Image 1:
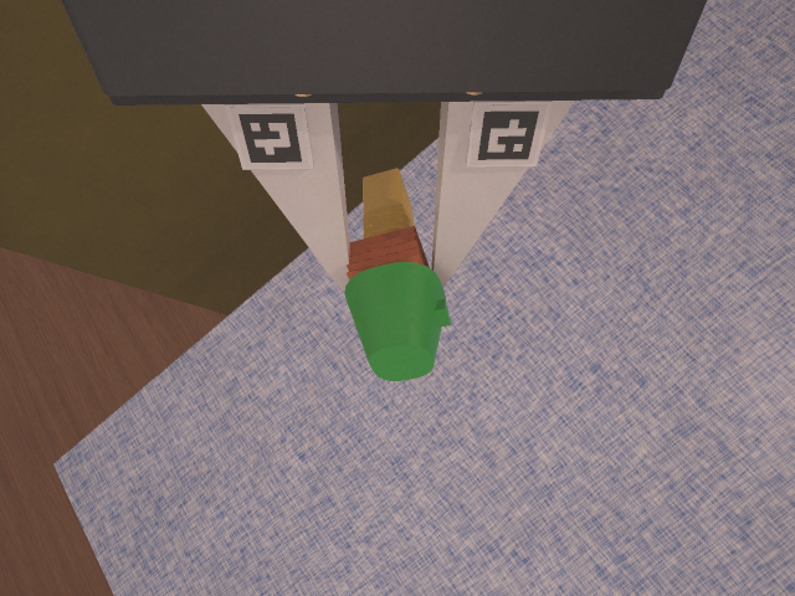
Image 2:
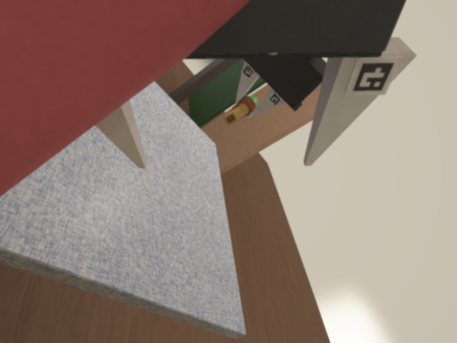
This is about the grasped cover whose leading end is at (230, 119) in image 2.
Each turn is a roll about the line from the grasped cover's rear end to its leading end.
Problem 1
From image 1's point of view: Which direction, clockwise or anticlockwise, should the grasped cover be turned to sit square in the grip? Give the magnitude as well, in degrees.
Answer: clockwise, 16°

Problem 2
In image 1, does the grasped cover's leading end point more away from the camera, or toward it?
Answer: away
